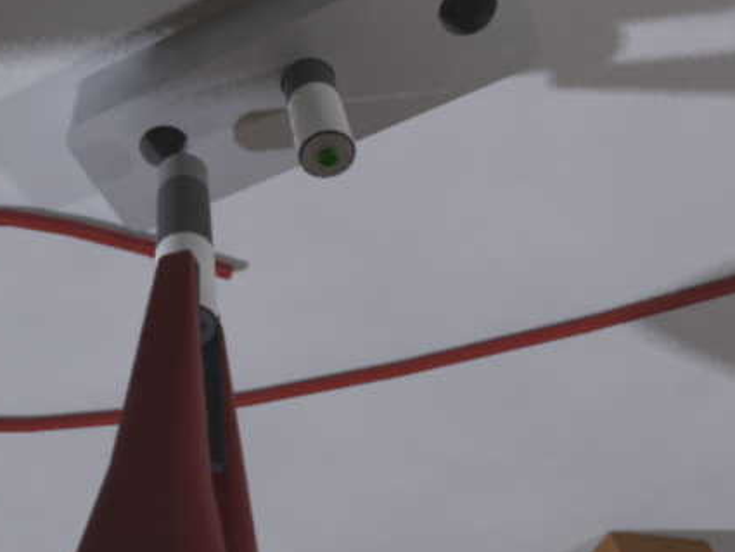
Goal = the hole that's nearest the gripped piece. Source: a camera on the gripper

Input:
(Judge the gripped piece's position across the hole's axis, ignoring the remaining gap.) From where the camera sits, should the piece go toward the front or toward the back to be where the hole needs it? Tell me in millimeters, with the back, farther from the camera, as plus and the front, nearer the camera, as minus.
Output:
+2.2 mm
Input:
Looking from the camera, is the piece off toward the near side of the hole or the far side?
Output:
Near side
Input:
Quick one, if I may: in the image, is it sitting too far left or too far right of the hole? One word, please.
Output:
right
